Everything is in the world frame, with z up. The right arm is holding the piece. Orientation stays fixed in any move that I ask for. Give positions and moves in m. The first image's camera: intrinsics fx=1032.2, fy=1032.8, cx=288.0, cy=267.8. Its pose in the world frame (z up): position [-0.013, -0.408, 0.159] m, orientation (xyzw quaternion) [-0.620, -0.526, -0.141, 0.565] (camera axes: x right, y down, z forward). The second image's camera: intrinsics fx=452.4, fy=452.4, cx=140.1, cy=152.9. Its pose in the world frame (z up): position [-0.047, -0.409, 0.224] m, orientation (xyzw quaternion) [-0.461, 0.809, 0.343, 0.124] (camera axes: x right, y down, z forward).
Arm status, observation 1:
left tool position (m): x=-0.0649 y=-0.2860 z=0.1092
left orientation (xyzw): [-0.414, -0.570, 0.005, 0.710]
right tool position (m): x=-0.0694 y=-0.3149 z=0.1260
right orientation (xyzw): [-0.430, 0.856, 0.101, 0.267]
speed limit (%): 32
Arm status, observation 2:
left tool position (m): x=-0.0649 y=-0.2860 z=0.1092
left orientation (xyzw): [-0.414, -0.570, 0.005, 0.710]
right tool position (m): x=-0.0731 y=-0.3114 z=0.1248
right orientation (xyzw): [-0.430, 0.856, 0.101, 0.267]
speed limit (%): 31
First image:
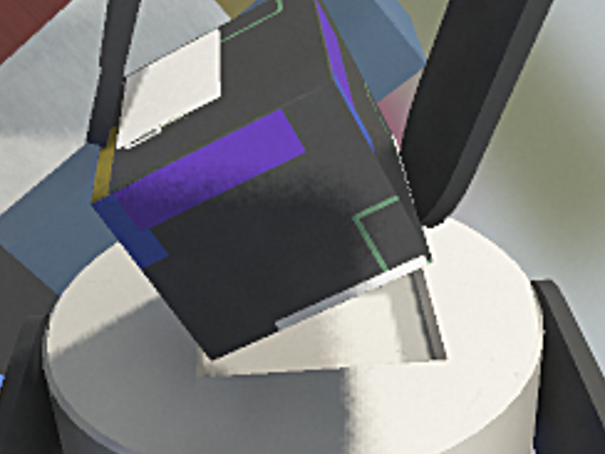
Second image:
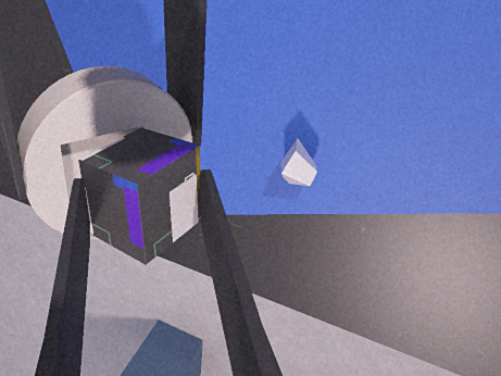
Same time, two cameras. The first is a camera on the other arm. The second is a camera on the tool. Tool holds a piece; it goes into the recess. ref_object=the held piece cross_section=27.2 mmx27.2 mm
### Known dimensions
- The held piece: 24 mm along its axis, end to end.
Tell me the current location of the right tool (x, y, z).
x=-0.0731 y=-0.3114 z=0.1248

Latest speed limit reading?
31%
